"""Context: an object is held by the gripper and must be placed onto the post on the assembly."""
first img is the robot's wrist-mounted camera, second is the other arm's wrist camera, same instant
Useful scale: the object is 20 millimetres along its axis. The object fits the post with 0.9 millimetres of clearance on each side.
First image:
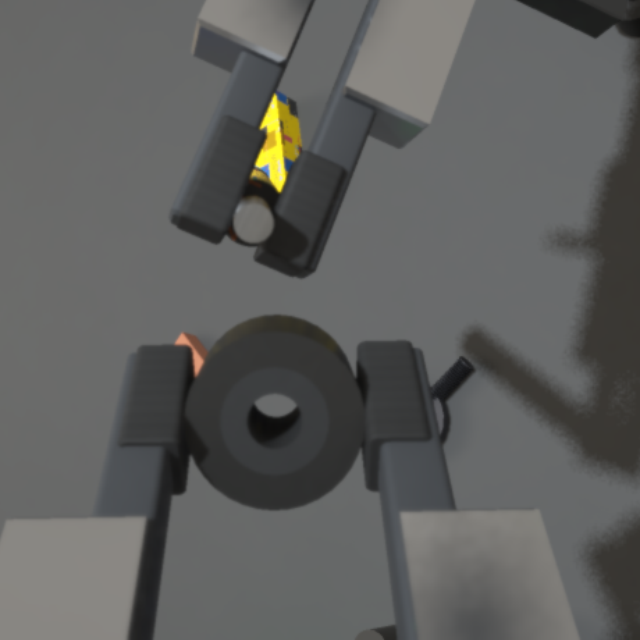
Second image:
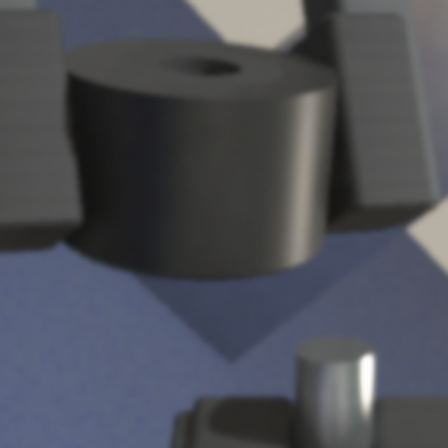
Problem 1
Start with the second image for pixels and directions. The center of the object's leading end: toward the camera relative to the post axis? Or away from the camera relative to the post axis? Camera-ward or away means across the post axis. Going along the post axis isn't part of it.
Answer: away
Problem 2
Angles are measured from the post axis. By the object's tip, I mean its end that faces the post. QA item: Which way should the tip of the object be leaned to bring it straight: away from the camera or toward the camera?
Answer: The tip should be leaned 2° toward the camera.
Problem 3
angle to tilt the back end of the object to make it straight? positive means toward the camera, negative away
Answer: -2°
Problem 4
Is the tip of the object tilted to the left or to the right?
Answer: The tip is tilted to the left.
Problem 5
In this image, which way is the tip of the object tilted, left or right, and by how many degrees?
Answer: Left, 4 degrees
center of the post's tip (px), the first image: (253, 223)
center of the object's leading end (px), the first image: (276, 392)
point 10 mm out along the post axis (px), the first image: (254, 228)
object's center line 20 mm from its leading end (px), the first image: (274, 420)
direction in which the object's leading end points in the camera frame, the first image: [0.00, -0.04, 1.00]
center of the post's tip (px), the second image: (334, 349)
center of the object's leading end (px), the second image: (189, 236)
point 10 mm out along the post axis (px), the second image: (335, 252)
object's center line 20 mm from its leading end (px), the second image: (199, 68)
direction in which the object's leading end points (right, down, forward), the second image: [-0.09, 0.96, 0.27]
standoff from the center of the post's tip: 3.0 mm
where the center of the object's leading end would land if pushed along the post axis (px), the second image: (189, 260)
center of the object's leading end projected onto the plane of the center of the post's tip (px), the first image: (275, 388)
